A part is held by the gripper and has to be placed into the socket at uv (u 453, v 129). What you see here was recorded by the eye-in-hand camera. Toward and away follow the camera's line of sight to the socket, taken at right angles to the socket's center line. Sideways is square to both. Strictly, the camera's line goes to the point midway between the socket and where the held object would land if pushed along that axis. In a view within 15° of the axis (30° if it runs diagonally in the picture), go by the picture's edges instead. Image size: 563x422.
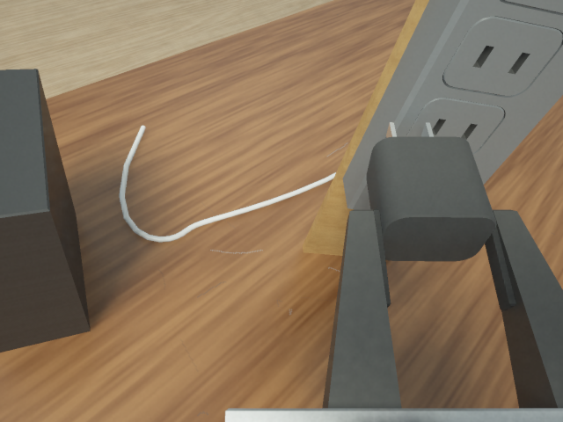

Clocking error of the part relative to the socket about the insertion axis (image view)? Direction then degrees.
CCW 12 deg
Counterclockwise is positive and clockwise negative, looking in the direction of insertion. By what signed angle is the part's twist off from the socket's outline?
+12°
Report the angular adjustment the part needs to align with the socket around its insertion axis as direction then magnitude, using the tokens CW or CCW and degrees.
CW 12
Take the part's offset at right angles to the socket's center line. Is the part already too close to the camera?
Yes
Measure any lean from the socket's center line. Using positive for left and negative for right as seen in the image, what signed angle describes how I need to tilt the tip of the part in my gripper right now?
3°
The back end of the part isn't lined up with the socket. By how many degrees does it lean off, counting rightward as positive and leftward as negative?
-3°
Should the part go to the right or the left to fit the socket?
It should go to the right.
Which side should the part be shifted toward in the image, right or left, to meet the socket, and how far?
Right, 14.5 mm
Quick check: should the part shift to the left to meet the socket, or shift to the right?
It should shift to the right.
